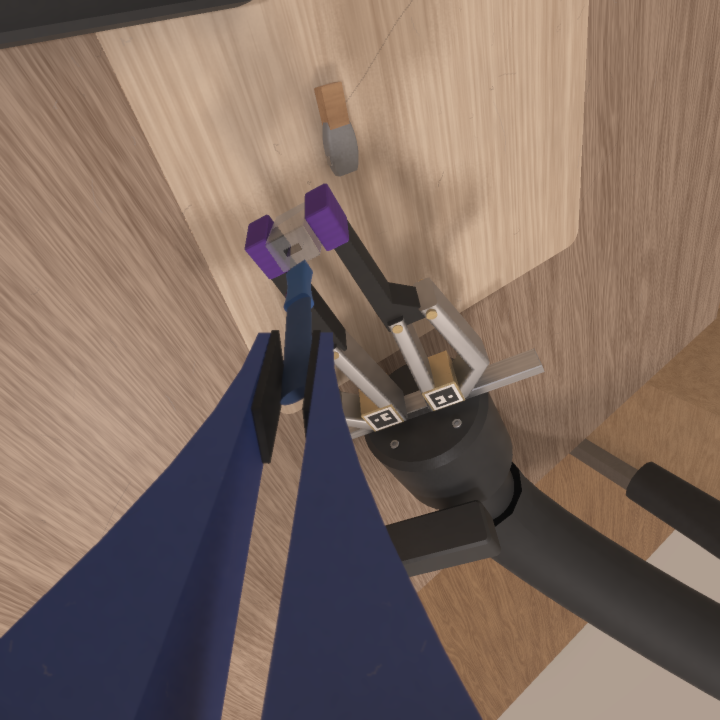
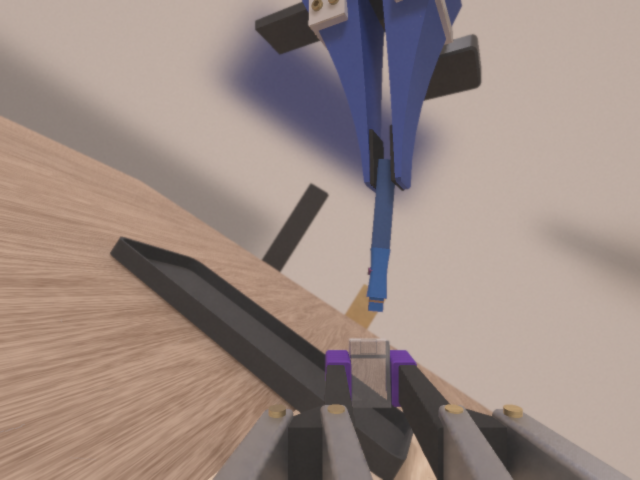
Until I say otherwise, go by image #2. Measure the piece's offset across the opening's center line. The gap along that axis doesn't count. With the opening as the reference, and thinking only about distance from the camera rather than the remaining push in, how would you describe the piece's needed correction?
Further from the camera

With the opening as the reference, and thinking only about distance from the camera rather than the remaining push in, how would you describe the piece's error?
Closer to the camera than the target

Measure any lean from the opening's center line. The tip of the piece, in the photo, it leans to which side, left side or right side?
left

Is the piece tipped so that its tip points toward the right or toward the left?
Its tip points toward the left.

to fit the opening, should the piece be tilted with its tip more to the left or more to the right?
right

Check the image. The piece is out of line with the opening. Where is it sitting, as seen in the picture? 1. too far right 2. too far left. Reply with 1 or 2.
1

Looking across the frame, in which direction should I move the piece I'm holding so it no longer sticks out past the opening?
To the left.

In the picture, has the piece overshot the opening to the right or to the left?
It has overshot to the right.
